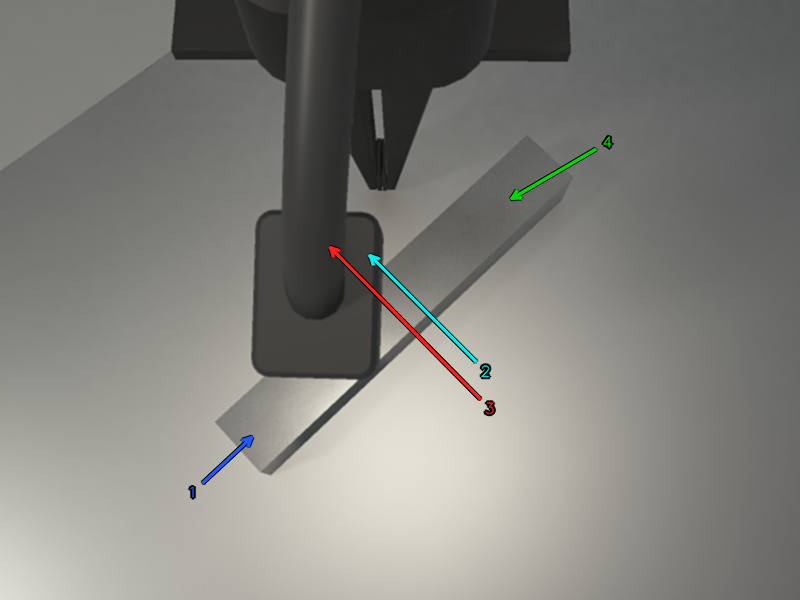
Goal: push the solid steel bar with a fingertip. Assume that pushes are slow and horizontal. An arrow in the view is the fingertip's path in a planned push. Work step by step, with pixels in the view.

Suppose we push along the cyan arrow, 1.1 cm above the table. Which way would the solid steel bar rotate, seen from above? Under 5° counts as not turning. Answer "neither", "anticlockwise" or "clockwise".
Center of mass: (400, 303)
Path: (475, 361) to (370, 255)
Looking along the push, its line passes 0.5 cm right of the center of mass.
Pushing on the right turns it counterclockwise.
Answer: anticlockwise
